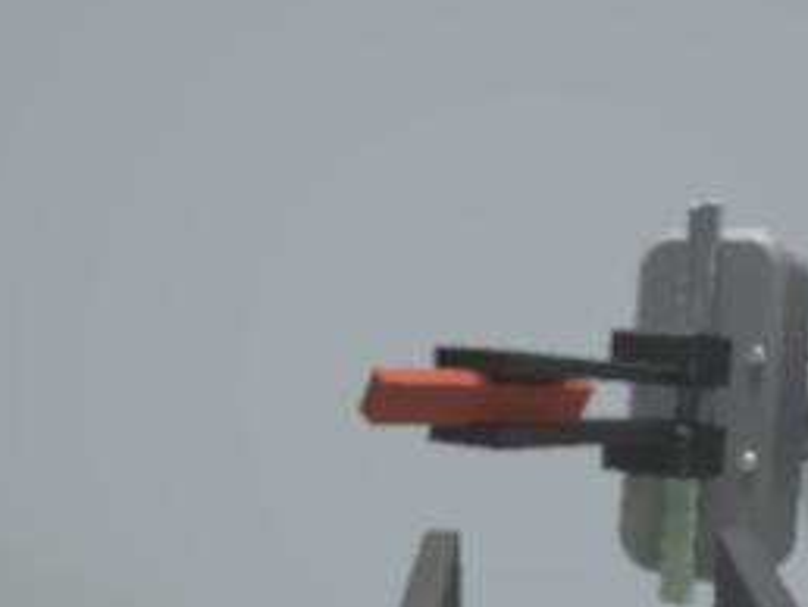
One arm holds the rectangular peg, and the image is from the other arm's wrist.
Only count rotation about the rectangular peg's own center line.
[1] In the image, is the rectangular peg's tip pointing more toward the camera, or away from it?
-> Toward
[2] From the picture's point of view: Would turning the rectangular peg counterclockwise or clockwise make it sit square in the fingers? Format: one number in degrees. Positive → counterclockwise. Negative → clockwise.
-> 30
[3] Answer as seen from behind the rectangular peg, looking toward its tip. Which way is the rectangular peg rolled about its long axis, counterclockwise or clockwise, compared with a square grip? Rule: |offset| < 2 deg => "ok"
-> Counterclockwise
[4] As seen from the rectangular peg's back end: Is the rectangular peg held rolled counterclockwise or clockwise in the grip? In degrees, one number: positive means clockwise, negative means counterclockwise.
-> -30
